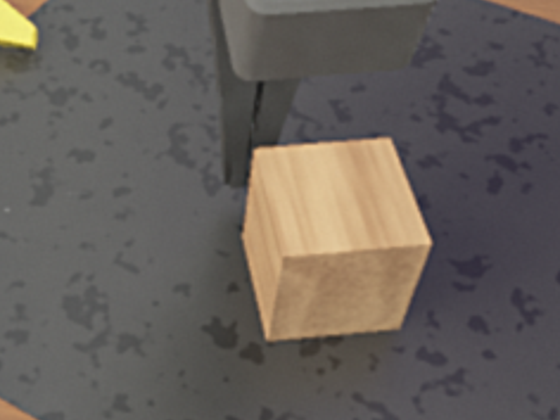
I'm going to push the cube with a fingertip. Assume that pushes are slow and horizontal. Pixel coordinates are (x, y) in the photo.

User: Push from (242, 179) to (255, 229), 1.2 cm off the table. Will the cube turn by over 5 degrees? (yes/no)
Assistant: yes
